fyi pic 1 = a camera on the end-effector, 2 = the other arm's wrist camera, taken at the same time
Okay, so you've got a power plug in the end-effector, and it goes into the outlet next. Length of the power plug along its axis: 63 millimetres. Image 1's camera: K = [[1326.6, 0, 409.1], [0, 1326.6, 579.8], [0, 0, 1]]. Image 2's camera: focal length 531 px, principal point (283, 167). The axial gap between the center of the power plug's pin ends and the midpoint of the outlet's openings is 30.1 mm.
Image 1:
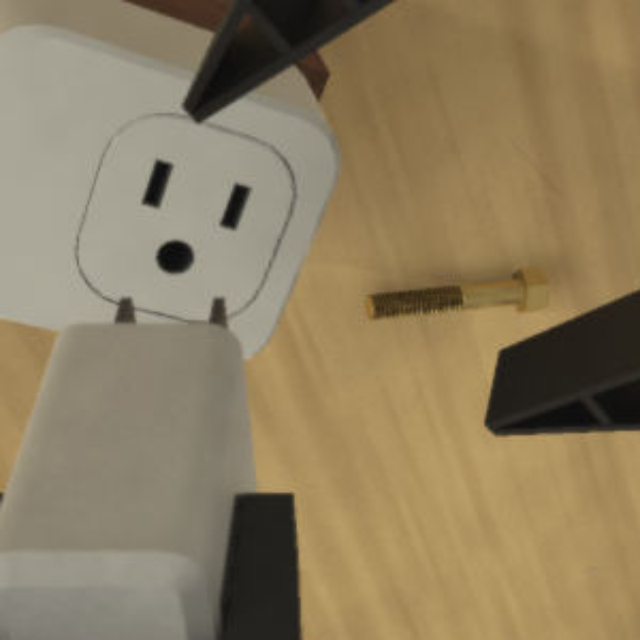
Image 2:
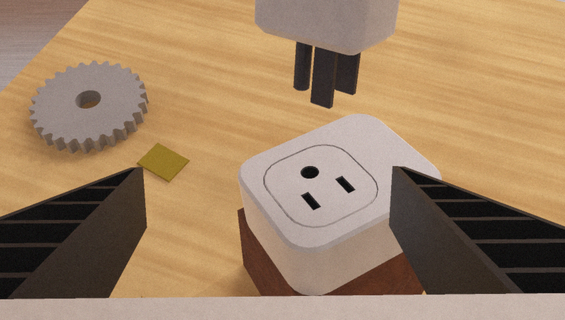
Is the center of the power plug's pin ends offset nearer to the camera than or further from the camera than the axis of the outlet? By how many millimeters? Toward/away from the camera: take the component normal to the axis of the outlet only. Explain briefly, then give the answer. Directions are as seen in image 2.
Image 2: tip at (318, 94), outlet at (319, 182)
Image 1: tip at (180, 346), outlet at (186, 224)
Let g be the gap along the axis, d the offset away from image 2's camera, and s the offset to the right in image 2
s ≈ 1.1 mm
In image 2 it looks 25.4 mm out along the axis: 0.7 g + 0.71 d = 25.4
In image 1 it looks -5.7 mm across the axis (right is positive): -0.89 d - 0.45 s = -5.7
Solving: g = 30.4 mm, d = 5.8 mm
Answer: further, 5.8 mm
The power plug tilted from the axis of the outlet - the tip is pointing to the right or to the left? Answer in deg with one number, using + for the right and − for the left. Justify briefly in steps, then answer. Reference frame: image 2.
Tip at (318, 94)
20 mm back along its center line: (324, 24)
If it were straight, that would be at (314, 31)
The difference has a component of 10.0 px to the right
At about 3.8 px/mm, that's 10.0 / 3.8 = 2.6 mm
Its back end leans asin(2.6 / 20) = 7° that way, so its tip points to the left
Answer: -7
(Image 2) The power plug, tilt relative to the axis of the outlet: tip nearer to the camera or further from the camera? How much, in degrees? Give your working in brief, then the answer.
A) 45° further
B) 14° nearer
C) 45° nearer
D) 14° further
If it were straight, the power plug would be seen about 54° from end-on
It's seen about 68° from end-on
Its back end leans 68 - 54 = 14° further from the camera, so its tip points nearer to the camera
Answer: B
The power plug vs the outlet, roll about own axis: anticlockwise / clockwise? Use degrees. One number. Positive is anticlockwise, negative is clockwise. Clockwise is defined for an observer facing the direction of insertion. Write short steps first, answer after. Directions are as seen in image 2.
Across its tip, its midline runs from (294, 86) to (342, 101)
Matched to the outlet, that would run from (303, 84) to (334, 104)
So it's rolled about 25° anticlockwise
Answer: 25
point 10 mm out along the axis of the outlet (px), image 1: (195, 256)
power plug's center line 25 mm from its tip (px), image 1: (156, 458)
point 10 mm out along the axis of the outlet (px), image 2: (318, 159)
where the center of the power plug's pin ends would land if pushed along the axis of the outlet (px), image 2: (322, 169)
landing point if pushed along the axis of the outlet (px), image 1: (154, 243)
